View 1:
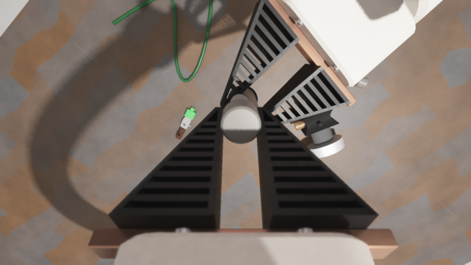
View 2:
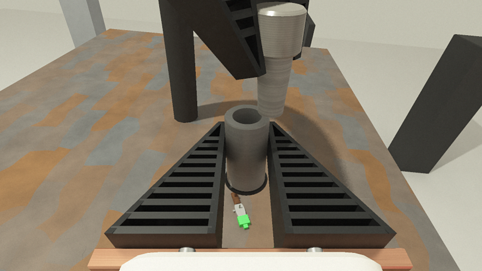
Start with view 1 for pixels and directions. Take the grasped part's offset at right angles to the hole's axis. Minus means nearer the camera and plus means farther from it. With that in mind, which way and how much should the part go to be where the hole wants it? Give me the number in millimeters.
+10 mm
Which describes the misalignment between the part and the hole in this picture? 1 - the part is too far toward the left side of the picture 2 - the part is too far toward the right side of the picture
1
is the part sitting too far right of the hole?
no
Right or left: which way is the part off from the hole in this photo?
It's off to the left.
